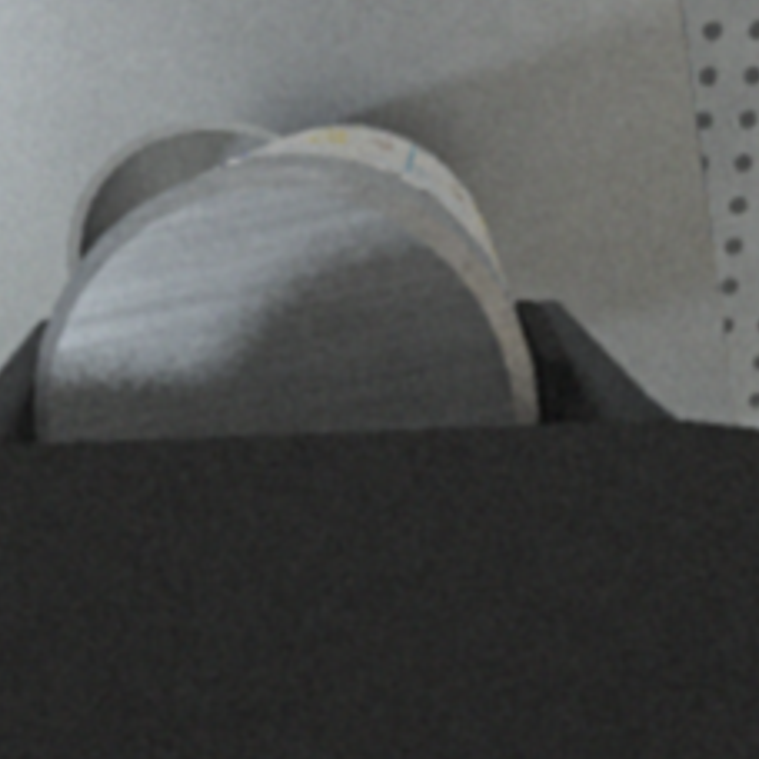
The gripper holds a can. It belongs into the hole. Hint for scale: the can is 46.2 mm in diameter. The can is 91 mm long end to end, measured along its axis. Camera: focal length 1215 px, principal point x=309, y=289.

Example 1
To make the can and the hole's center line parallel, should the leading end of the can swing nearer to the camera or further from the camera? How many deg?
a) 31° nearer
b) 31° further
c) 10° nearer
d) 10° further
c

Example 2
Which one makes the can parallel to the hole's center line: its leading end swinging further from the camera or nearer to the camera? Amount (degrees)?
Nearer, 10°

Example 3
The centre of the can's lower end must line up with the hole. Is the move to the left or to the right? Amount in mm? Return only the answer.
Left, 23 mm

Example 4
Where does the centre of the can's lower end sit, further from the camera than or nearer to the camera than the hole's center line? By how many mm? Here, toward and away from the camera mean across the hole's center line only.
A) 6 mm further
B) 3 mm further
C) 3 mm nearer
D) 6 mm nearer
D

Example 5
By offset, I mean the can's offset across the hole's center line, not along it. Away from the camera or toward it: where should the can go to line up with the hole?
Away from it

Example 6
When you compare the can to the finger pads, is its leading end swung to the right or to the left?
Right

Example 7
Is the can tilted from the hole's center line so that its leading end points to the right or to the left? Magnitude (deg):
Right, 7°
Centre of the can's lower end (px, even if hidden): x=346, y=267
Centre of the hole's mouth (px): x=213, y=262
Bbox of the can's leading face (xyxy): [219, 137, 477, 392]
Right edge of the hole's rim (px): x=346, y=264
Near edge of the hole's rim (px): x=211, y=130
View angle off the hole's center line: 20°
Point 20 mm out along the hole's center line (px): x=206, y=303
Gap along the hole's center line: 17 mm
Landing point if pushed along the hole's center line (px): x=342, y=234
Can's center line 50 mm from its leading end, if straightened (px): x=367, y=402
